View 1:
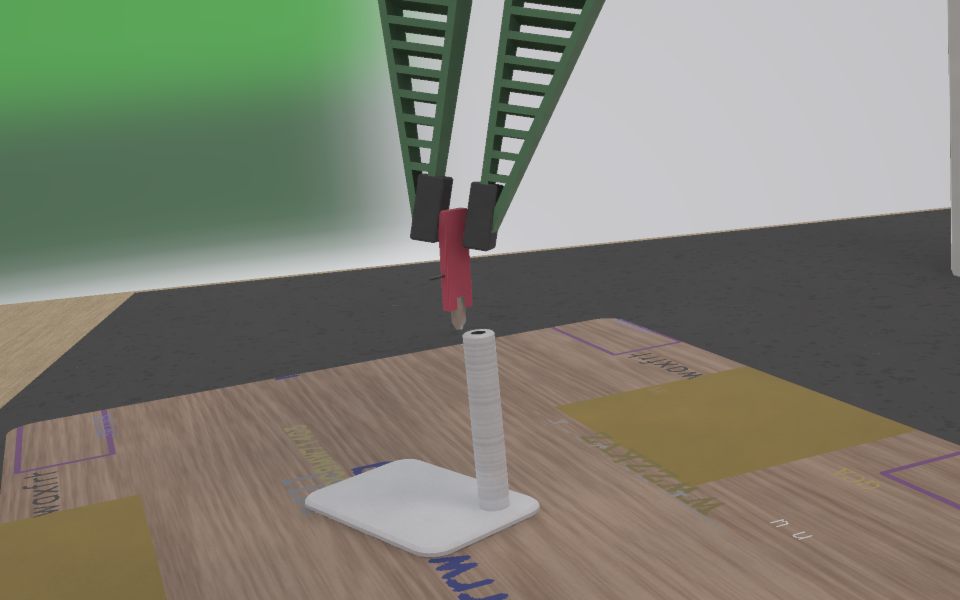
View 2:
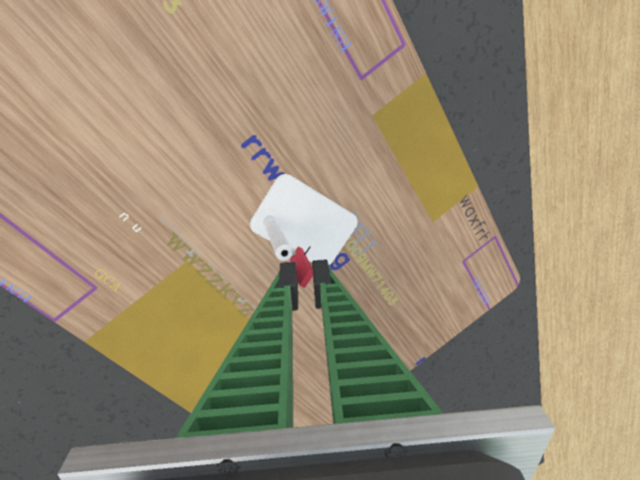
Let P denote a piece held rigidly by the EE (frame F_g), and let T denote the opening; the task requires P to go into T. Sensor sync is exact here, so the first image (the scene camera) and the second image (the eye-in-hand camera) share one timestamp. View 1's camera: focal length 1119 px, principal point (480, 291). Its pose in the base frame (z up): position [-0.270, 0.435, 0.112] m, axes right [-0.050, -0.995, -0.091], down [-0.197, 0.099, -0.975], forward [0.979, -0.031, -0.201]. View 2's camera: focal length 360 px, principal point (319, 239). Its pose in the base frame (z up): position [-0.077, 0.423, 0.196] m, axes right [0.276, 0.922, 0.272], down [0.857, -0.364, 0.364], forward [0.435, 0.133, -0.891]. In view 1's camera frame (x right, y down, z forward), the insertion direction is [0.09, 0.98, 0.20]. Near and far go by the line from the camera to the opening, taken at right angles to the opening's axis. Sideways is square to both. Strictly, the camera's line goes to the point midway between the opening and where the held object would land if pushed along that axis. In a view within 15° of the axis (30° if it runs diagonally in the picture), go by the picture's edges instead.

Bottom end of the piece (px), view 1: (459, 328)
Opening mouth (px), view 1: (478, 332)
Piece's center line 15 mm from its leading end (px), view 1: (455, 268)
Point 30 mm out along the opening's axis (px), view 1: (466, 211)
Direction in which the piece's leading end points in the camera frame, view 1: [0.05, 0.98, 0.21]
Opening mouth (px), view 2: (284, 253)
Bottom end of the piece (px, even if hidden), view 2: (294, 249)
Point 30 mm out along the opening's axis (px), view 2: (299, 284)
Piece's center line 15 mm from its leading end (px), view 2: (300, 263)
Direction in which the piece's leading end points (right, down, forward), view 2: [-0.24, -0.37, 0.90]
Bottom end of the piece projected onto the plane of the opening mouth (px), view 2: (293, 247)
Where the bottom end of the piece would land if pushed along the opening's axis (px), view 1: (459, 335)

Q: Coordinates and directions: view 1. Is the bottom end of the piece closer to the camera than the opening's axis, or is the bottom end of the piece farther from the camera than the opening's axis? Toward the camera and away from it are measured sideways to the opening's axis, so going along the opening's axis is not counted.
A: Closer

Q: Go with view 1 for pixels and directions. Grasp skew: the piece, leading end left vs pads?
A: No

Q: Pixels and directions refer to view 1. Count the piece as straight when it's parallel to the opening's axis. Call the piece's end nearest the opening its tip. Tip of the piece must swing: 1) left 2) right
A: 2

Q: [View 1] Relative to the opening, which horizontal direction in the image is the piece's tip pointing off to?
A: Left
